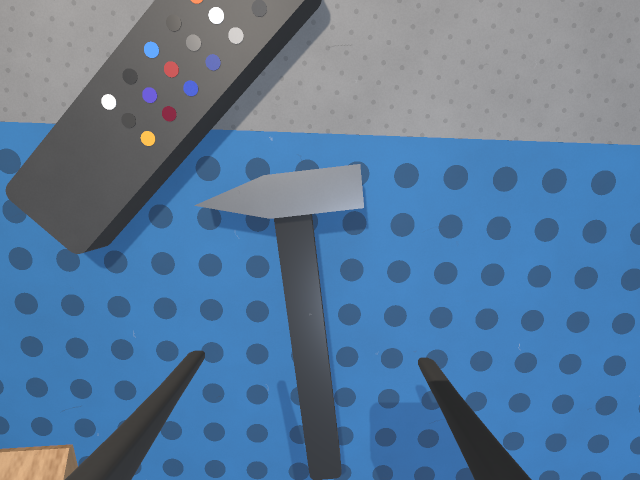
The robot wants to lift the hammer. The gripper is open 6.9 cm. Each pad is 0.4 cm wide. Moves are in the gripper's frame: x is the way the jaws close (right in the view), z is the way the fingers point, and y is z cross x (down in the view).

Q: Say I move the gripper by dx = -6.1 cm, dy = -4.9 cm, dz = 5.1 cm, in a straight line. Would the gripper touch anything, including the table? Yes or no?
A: No

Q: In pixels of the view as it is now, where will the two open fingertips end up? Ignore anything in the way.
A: (107, 192) and (259, 197)

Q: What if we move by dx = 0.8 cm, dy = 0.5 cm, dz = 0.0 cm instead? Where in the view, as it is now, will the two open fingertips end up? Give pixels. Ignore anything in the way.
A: (231, 370) and (442, 376)

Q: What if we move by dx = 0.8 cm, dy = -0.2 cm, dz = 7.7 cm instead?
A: (267, 280) and (390, 284)
